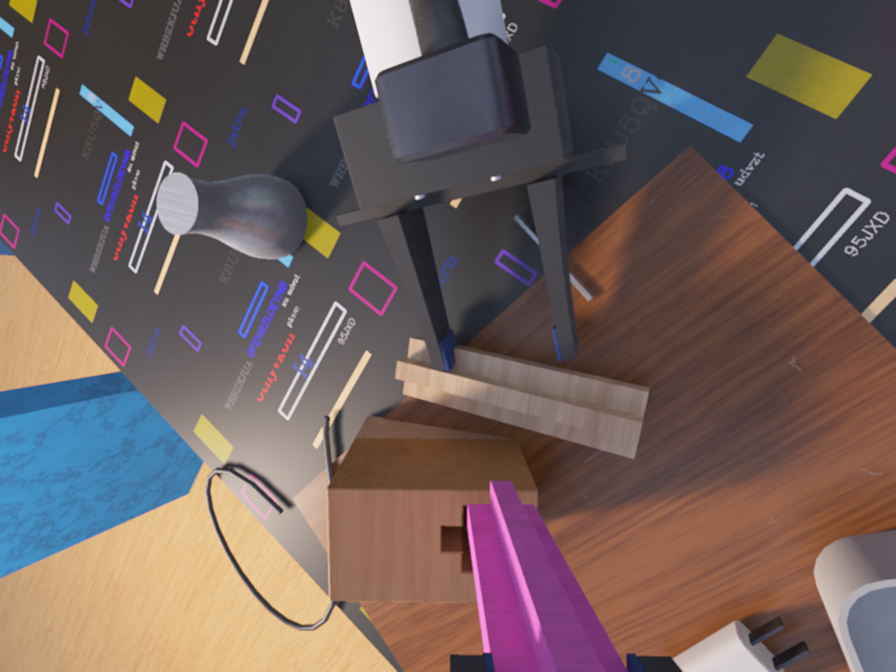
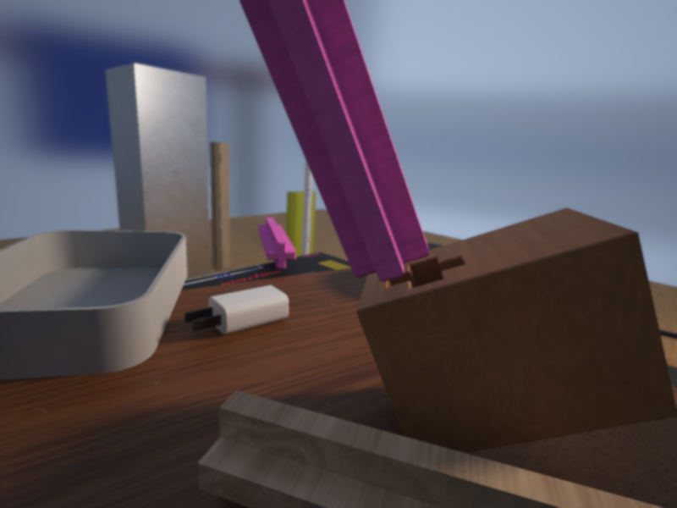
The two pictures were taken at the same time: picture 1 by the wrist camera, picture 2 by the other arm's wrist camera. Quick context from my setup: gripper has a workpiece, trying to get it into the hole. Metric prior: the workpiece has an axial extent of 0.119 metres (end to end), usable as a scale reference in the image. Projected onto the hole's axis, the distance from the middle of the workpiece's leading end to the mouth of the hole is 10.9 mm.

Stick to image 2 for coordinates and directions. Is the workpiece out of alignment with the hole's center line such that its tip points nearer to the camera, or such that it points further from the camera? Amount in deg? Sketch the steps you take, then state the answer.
Tip at (392, 264)
50 mm back along its center line: (337, 118)
If it were straight, that would be at (341, 118)
The difference has a component of 3.2 px nearer to the camera
At about 0.46 px/mm, that's 3.2 / 0.46 = 7.0 mm
Its rear end leans asin(7.0 / 50) = 8° that way, so its tip points further from the camera
Final answer: 8 degrees further
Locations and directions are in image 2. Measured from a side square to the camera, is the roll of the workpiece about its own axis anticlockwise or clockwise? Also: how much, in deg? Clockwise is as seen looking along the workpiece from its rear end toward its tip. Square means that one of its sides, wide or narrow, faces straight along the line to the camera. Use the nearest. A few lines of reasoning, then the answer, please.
Across its tip, its midline runs from (360, 274) to (426, 253)
Square to the camera, that would run from (360, 275) to (425, 251)
So it's rolled about 7° clockwise
Final answer: 7 degrees clockwise
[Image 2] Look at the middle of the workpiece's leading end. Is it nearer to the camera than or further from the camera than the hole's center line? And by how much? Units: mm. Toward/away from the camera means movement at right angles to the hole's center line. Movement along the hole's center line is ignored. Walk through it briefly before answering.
Image 2: tip at (392, 264), hole at (424, 271)
Image 1: tip at (500, 513), hole at (476, 539)
Let g be the gap along the axis, d the offset away from image 2's camera, and s the offset to the right in image 2
s ≈ -9.9 mm
In image 2 it looks 5.4 mm out along the axis: 0.96 g + 0.3 d + 0.01 s = 5.4
In image 1 it looks -8.5 mm out along the axis: 0.5 g + 0.87 d - 0.03 s = -8.5
Solving: g = 10.8 mm, d = -16.3 mm
Final answer: 16.3 mm nearer
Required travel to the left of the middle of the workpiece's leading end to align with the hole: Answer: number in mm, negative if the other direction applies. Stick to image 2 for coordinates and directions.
-9.9
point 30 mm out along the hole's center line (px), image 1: (481, 585)
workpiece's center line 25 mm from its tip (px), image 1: (508, 539)
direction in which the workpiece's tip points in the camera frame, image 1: [0.00, 0.02, 1.00]
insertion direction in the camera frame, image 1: [0.01, -0.11, 0.99]
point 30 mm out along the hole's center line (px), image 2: (399, 196)
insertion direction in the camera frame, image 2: [0.35, 0.92, 0.18]
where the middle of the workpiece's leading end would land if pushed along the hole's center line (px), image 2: (402, 292)
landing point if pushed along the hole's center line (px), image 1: (497, 500)
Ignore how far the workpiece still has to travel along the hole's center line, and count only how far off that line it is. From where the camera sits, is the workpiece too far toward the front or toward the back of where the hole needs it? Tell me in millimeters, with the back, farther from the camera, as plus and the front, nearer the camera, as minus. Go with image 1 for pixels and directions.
-15.5 mm
